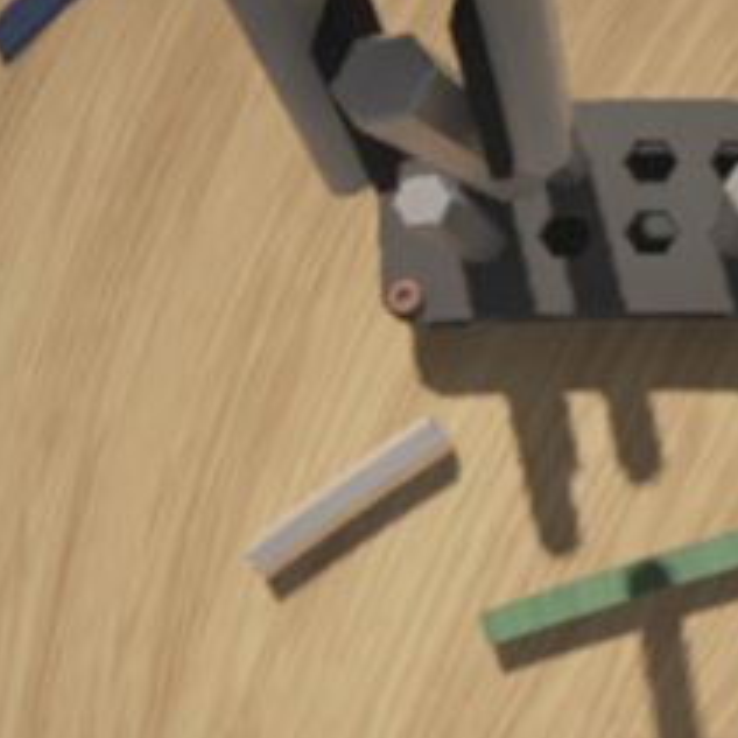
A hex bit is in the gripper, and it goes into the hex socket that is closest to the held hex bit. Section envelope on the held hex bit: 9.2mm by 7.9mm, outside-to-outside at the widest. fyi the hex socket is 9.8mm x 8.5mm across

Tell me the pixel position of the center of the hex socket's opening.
[565, 235]
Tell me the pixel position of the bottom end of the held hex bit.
[519, 171]
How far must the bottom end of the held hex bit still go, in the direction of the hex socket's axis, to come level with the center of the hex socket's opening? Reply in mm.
Hard to tell when looking along the axis: roughly 41 to 60 mm. A side view would help.
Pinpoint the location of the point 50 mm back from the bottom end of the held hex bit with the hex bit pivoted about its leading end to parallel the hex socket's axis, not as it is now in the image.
[412, 40]
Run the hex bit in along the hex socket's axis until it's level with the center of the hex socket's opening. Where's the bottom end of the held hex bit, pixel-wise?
[565, 231]
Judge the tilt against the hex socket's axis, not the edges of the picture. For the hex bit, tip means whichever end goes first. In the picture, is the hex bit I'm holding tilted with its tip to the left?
No
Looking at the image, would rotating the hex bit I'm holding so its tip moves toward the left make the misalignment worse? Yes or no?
No
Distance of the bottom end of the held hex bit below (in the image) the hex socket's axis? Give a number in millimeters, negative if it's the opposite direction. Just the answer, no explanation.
-0.8
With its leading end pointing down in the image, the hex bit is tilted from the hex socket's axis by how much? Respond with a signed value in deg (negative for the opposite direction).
-4
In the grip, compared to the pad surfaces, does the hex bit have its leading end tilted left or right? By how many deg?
right, 4 degrees
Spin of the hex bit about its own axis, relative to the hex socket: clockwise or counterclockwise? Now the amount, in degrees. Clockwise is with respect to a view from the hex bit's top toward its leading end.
counterclockwise, 1 degree
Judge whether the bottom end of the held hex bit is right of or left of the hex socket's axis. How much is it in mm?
0.0 mm
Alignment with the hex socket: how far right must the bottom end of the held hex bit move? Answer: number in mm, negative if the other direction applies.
0.0
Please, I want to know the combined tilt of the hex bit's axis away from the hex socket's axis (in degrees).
4 degrees
